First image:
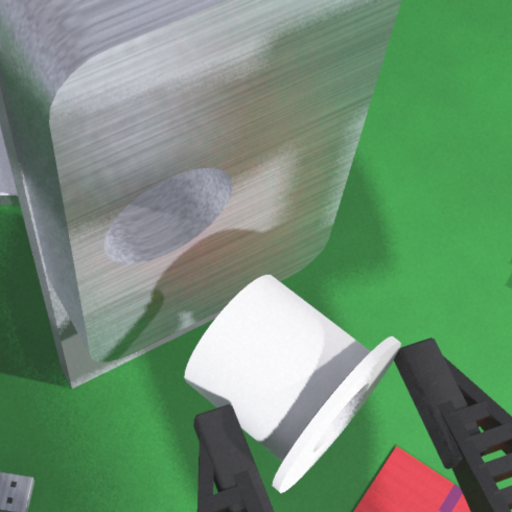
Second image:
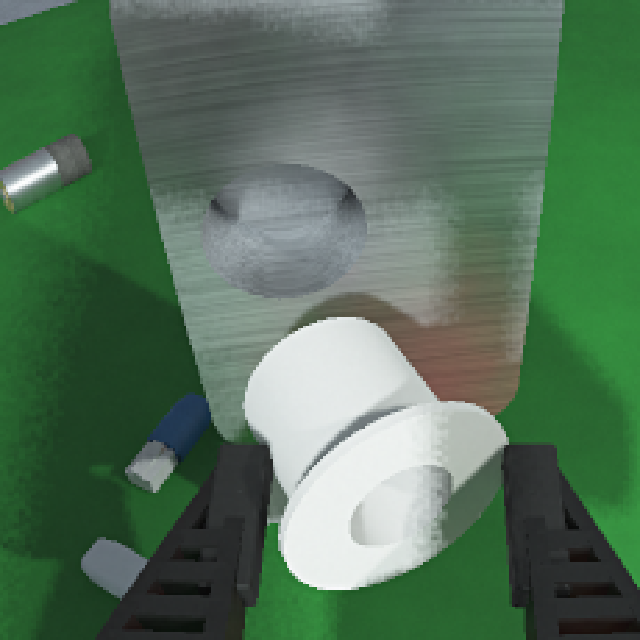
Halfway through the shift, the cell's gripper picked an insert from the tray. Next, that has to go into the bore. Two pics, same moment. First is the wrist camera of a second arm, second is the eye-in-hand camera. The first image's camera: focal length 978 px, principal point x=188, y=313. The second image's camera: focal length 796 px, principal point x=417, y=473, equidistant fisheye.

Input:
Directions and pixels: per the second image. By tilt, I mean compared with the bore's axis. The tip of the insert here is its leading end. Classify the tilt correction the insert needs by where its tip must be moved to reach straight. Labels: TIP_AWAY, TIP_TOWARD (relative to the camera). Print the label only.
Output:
TIP_TOWARD

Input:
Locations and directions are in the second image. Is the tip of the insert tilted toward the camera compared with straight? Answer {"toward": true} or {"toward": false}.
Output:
{"toward": false}

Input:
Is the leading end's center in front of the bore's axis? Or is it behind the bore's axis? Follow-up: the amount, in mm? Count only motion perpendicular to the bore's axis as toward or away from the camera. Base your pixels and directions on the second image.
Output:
behind, 19 mm

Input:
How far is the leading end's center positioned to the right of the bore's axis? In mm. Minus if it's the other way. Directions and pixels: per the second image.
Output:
4

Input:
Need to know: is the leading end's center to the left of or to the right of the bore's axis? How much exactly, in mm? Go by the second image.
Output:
right, 4 mm

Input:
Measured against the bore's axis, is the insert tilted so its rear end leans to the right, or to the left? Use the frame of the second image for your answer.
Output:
right

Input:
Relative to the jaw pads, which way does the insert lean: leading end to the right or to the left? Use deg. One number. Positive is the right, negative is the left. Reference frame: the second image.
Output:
-28.7
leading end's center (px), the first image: x=229, y=329
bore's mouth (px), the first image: x=169, y=218
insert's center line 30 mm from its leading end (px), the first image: x=334, y=412
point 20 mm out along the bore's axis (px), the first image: x=214, y=290
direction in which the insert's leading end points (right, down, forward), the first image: [-0.75, -0.60, 0.29]
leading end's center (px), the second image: x=321, y=385
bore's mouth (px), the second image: x=284, y=235
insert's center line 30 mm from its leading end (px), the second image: x=396, y=499
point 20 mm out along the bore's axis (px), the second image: x=289, y=302
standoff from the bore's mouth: 22 mm
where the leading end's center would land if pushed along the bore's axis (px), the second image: x=313, y=308
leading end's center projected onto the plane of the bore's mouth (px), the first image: x=183, y=253
